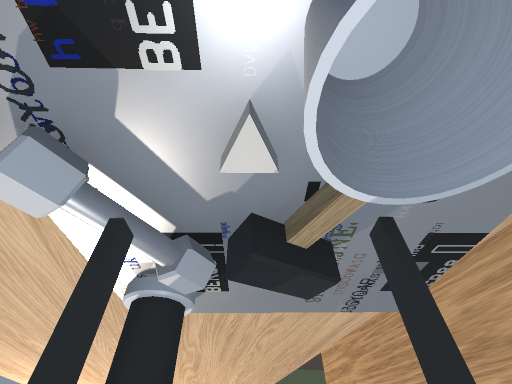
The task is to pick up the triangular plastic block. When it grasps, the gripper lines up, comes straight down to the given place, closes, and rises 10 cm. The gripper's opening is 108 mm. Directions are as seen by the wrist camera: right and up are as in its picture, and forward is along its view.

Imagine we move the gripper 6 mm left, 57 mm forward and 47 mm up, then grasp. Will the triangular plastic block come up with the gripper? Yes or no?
Yes
